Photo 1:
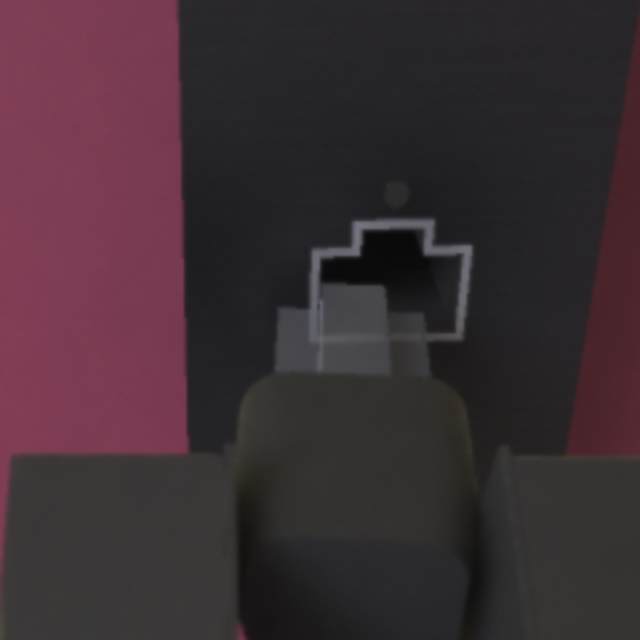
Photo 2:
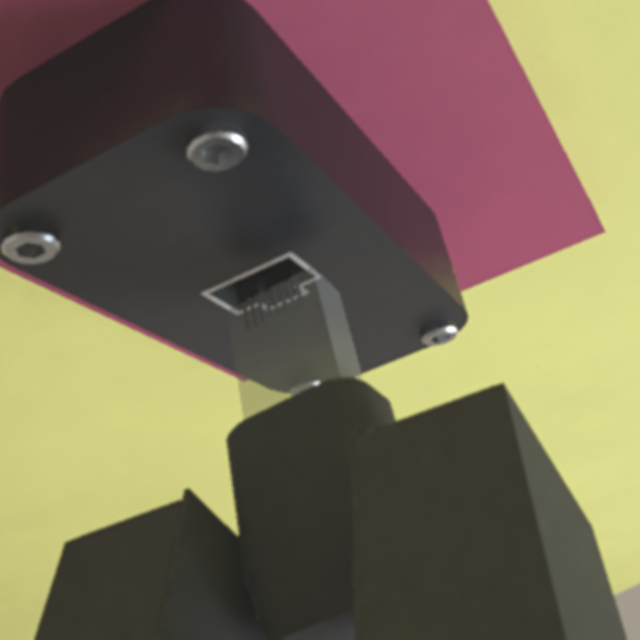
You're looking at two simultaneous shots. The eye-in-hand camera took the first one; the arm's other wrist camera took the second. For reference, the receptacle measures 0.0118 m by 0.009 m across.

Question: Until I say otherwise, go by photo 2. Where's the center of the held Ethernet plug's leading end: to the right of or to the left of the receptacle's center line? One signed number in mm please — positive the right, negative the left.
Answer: +2.2
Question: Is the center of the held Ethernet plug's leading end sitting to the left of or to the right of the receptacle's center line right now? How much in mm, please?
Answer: right, 2.2 mm
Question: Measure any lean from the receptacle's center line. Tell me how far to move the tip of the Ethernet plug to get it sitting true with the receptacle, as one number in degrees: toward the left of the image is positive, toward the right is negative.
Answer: -2°
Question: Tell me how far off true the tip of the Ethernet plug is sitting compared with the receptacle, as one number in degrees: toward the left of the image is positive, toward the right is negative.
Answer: 2°
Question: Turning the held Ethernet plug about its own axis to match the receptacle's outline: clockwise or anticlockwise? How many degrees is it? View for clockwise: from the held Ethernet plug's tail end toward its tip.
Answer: anticlockwise, 2°
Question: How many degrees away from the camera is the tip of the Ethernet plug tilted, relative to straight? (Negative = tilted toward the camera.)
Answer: 6°
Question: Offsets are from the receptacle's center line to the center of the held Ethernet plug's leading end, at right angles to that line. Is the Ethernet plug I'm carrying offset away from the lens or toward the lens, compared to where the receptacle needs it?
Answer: It's offset toward the lens.
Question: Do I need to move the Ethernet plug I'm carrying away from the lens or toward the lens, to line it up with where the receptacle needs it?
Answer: I need to move it away from the lens.
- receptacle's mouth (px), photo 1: (388, 295)
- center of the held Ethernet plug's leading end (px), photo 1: (347, 346)
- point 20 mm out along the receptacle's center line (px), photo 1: (422, 399)
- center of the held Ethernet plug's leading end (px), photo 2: (283, 299)
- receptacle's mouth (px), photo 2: (262, 284)
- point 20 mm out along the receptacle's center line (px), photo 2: (286, 444)
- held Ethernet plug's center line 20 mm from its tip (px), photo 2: (318, 464)
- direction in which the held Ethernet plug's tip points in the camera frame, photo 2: [-0.22, -0.69, 0.69]
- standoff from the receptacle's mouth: 4.6 mm
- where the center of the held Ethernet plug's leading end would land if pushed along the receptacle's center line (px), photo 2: (277, 265)
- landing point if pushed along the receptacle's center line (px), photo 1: (342, 324)
